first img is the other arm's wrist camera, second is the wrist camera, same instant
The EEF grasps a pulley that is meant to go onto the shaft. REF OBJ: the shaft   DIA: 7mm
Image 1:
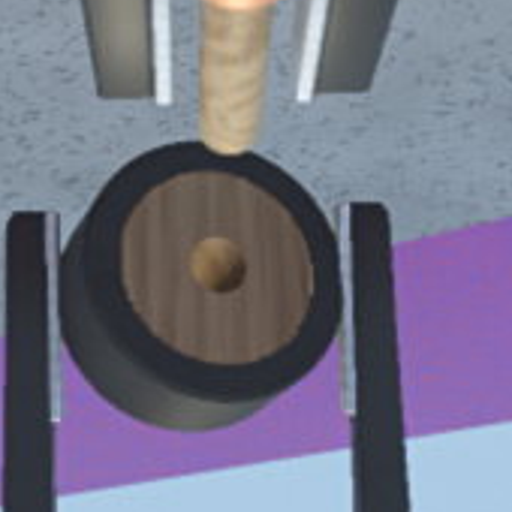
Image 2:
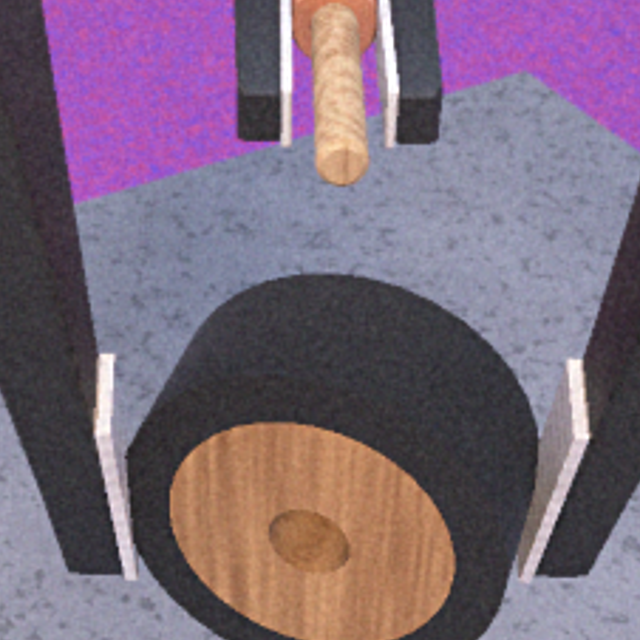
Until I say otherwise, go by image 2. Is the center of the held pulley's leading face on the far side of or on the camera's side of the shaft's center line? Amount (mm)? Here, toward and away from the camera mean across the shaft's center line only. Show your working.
Image 2: leading end at (355, 433), shaft at (342, 166)
Image 1: leading end at (218, 265), shaft at (229, 129)
Let g be the gap along the axis, d the offset away from image 2's camera, and s the offset to the right in image 2
s ≈ -0.2 mm
In image 2 it looks 27.2 mm out along the axis: 0.51 g + 0.86 d = 27.2
In image 1 it looks 19.7 mm out along the axis: 0.42 g - 0.91 d = 19.7
Solving: g = 50.5 mm, d = 1.7 mm
Answer: 1.7 mm to the far side
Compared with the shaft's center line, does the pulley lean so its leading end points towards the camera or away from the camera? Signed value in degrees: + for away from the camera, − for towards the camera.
2
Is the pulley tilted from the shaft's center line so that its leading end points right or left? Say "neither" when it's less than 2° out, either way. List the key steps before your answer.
Leading end at (355, 433)
10 mm back along its center line: (330, 493)
If it were straight, that would be at (359, 497)
The difference has a component of 29.1 px left
At about 9.68 px/mm, that's 29.1 / 9.68 = 3.0 mm
Its rear end leans asin(3.0 / 10) = 17° that way, so its leading end points right
Answer: Right
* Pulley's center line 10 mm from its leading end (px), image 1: (197, 287)
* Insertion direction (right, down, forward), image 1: [0.00, -0.38, -0.92]
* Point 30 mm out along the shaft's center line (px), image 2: (350, 305)
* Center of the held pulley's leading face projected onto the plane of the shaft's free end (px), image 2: (341, 177)
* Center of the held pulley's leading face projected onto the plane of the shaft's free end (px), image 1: (227, 116)
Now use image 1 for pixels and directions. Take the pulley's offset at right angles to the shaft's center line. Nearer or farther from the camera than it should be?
farther
